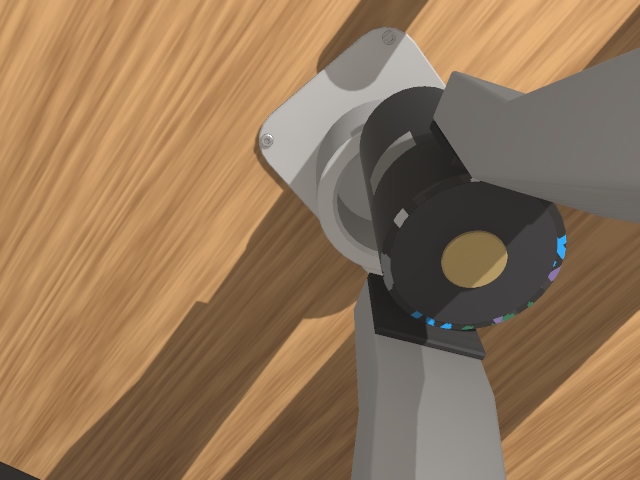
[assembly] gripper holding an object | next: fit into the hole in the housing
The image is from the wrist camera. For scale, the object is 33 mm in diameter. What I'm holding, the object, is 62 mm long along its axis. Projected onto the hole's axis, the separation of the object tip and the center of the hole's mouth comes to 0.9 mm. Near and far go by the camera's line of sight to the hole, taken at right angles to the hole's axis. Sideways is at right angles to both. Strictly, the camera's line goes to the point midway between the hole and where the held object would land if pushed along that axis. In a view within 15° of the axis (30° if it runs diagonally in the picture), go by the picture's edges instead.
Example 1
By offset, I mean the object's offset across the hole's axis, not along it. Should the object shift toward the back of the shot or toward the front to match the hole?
Toward the back
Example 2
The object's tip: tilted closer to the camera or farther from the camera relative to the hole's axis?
closer
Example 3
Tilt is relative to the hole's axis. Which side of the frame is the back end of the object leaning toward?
Left
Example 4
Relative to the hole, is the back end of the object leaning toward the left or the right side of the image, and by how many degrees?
Toward the left side, 2 degrees
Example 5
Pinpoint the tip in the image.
[418, 145]
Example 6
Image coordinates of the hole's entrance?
[397, 201]
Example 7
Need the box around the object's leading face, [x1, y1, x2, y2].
[359, 86, 477, 199]
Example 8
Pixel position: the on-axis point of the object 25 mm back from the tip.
[435, 180]
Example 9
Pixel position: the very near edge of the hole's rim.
[371, 150]
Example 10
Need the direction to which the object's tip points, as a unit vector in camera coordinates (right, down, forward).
[0.00, -0.48, 0.88]
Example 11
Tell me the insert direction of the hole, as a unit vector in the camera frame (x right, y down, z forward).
[-0.01, -0.44, 0.90]
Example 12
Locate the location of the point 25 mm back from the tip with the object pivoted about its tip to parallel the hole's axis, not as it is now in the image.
[437, 175]
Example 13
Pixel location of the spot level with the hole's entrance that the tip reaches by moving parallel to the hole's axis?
[417, 144]
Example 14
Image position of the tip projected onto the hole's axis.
[398, 202]
